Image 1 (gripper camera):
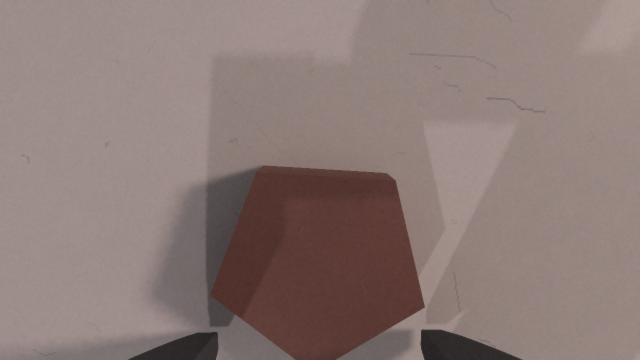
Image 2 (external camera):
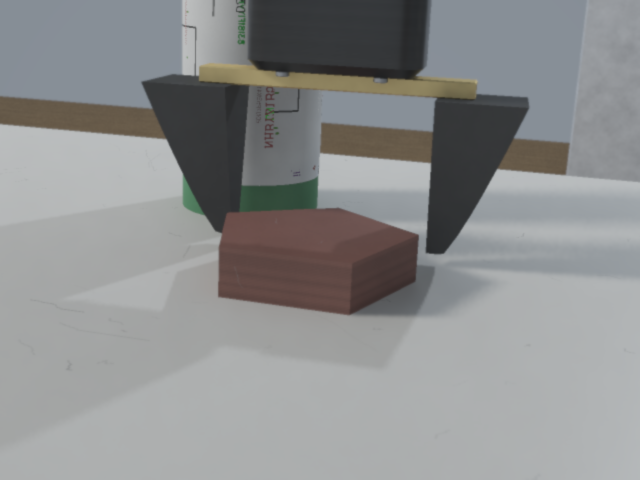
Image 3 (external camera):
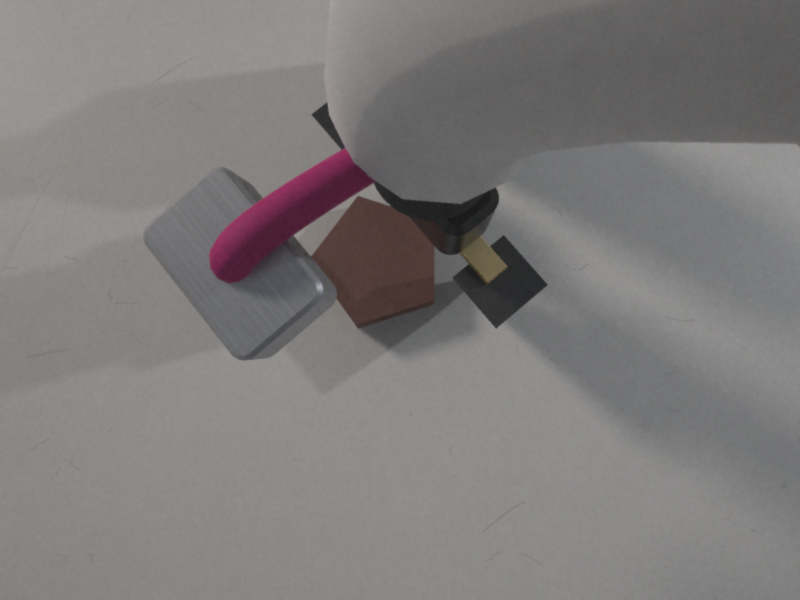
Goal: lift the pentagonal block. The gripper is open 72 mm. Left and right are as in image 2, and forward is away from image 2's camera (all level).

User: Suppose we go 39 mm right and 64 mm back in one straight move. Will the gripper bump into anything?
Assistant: Yes
